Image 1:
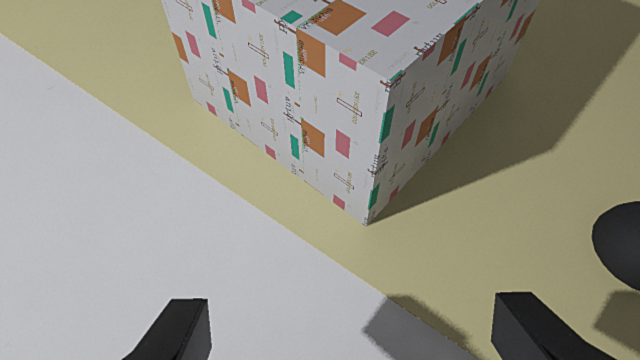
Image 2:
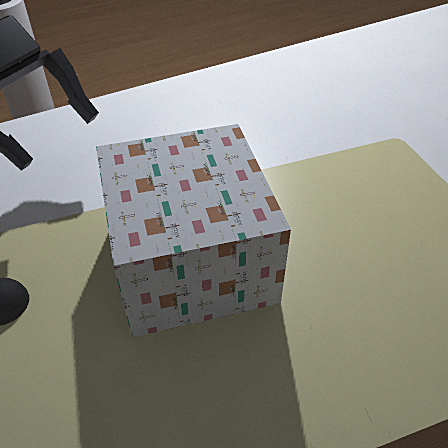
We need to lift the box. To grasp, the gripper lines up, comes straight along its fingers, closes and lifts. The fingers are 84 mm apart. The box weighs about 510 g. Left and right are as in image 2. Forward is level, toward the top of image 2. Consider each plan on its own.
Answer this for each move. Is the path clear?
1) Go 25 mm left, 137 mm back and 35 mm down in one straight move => Yes
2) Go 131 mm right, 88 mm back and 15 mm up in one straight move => No
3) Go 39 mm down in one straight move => Yes
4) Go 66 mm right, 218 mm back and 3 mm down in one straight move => No
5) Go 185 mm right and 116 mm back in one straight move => No
